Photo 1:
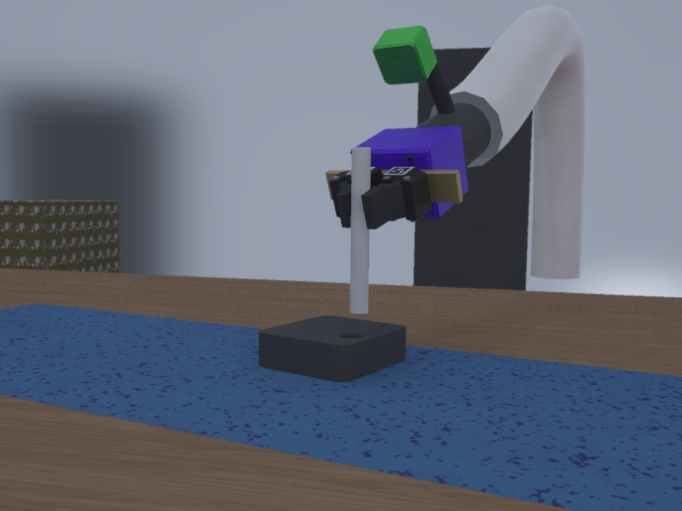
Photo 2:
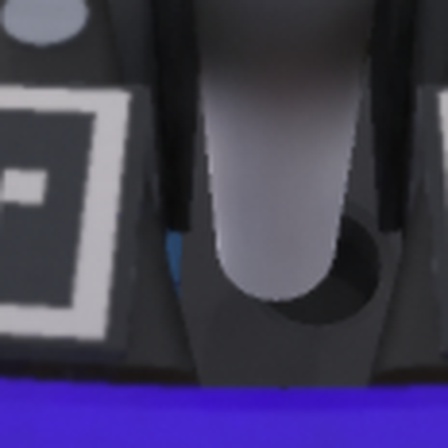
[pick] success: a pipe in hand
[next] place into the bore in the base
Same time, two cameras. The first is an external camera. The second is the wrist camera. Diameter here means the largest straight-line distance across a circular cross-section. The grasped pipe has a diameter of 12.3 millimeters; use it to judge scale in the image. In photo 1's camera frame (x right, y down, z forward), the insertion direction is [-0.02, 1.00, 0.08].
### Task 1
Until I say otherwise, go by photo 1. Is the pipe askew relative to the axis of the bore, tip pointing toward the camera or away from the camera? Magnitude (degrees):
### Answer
0°
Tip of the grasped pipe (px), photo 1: (358, 312)
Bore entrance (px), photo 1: (350, 335)
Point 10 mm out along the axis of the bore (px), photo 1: (351, 320)
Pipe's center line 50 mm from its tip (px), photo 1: (360, 237)
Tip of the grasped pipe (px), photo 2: (276, 245)
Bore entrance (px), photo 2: (318, 263)
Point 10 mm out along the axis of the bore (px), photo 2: (320, 241)
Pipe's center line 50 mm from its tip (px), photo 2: (281, 85)
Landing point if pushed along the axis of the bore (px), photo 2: (275, 279)
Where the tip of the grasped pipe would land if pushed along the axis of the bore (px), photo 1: (358, 335)
